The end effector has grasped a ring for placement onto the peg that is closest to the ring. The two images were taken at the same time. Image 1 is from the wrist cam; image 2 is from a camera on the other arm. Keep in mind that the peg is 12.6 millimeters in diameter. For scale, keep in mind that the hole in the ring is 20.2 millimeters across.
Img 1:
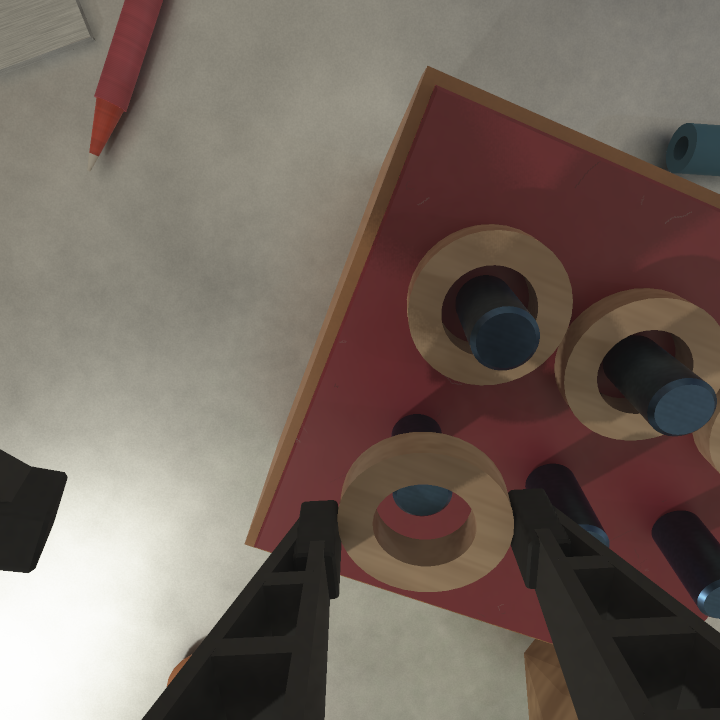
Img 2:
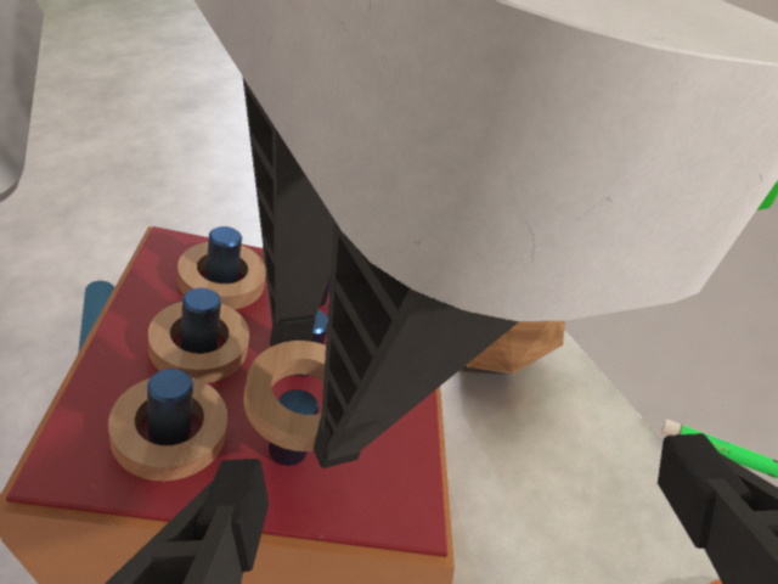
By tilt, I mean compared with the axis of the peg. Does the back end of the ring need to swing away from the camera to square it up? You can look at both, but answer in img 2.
Yes

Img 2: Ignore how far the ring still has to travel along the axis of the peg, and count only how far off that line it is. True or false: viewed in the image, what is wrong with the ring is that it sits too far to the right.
True

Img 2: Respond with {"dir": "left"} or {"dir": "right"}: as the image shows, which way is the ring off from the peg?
{"dir": "right"}

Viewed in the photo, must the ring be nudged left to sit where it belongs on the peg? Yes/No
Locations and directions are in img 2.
Yes
